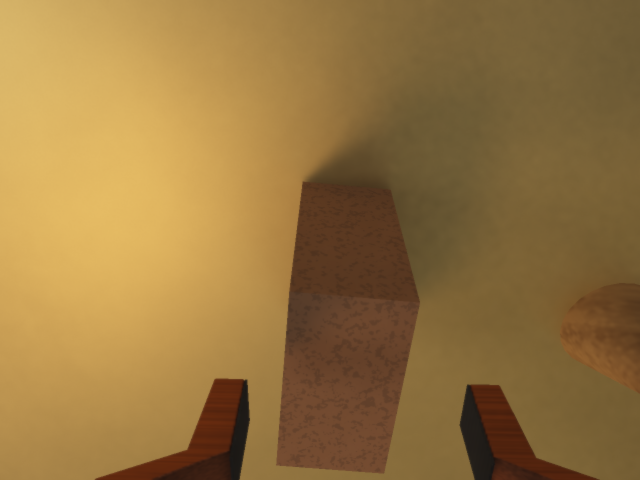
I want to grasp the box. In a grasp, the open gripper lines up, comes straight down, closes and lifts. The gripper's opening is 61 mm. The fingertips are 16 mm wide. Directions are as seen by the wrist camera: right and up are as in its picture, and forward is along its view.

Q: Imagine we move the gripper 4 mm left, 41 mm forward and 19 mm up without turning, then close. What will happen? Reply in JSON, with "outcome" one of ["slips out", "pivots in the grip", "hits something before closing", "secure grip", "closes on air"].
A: {"outcome": "secure grip"}

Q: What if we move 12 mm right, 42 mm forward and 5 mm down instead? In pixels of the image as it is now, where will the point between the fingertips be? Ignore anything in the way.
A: (382, 381)

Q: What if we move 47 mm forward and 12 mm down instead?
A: (347, 397)
